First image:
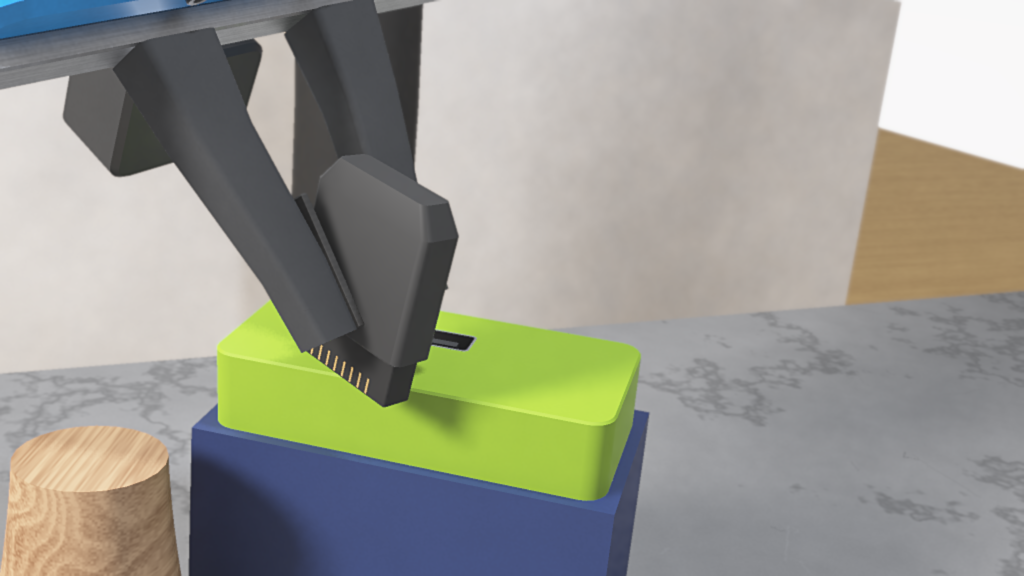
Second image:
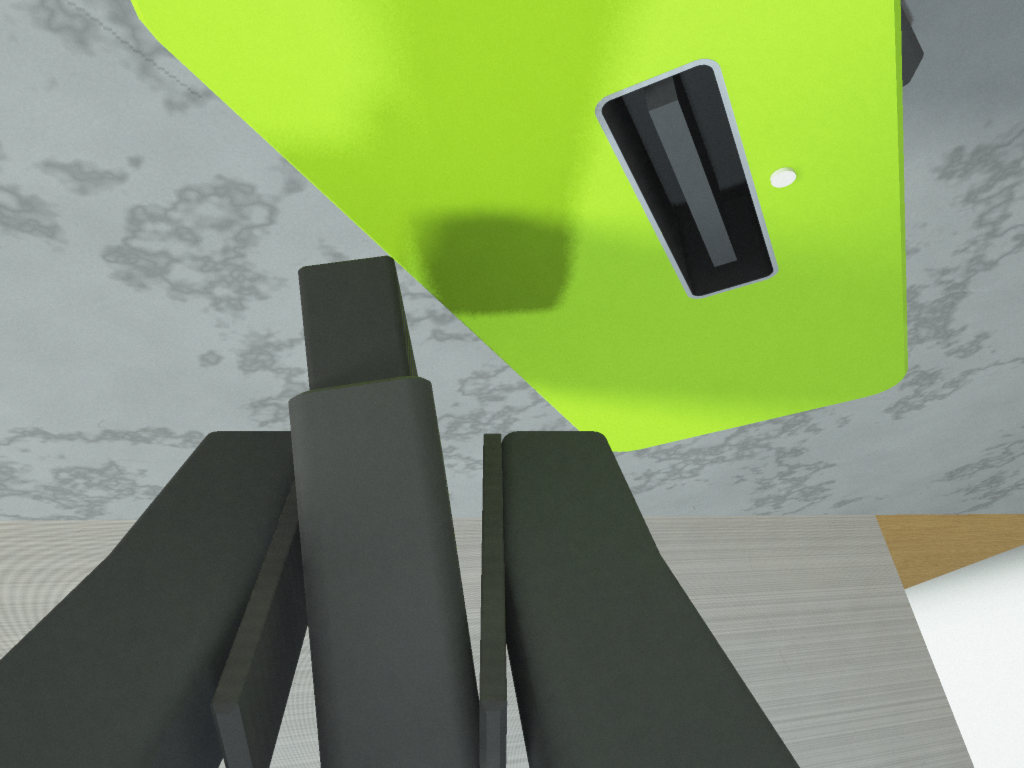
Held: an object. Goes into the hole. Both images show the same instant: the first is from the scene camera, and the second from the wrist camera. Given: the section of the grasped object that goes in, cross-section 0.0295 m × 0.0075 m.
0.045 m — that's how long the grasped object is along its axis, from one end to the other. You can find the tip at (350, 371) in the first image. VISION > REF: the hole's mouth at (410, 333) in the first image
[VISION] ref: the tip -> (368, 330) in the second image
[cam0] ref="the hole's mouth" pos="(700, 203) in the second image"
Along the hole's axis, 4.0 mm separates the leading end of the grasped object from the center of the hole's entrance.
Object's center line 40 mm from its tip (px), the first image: (388, 202)
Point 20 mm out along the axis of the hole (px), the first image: (414, 255)
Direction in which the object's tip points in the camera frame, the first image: [-0.25, 0.89, 0.39]
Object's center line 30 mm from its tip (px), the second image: (409, 659)
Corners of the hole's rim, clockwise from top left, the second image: (597, 104), (710, 59), (774, 274), (693, 297)
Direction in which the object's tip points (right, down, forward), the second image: [-0.17, -0.94, 0.30]
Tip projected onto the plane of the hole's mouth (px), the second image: (368, 295)
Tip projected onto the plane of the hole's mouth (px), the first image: (349, 388)
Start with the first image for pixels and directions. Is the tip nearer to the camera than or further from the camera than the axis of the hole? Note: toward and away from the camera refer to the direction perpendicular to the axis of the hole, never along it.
Nearer
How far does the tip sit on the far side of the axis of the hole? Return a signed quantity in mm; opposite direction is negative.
-29
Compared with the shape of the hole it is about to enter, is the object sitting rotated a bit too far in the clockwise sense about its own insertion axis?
Yes
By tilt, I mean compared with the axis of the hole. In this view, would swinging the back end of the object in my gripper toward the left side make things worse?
No
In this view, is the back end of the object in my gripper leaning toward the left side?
No
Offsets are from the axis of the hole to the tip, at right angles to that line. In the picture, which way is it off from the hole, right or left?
left
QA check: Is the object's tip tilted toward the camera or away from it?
The tip is tilted 2° away from the camera.
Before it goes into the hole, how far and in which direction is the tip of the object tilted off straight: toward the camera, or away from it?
2° away from the camera
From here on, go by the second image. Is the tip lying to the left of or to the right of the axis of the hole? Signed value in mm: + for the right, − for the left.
-31
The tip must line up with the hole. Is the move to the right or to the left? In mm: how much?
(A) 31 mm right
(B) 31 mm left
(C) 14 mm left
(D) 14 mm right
A
